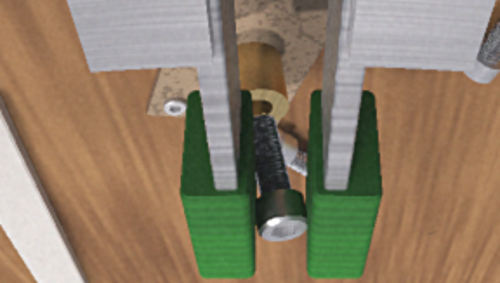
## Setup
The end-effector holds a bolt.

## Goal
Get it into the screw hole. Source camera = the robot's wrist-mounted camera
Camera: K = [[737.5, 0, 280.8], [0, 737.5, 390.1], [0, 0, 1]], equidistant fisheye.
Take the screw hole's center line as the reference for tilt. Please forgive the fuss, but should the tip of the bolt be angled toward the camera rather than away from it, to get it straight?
No
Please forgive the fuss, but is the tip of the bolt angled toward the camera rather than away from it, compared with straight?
Yes
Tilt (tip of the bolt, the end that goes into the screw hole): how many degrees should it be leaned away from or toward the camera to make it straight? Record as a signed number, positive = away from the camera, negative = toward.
3°
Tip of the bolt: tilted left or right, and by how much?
Left by 4°
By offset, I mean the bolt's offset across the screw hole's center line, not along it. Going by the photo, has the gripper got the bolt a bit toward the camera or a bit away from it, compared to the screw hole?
A bit toward the camera, 10.3 mm.
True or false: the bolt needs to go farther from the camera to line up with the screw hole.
True
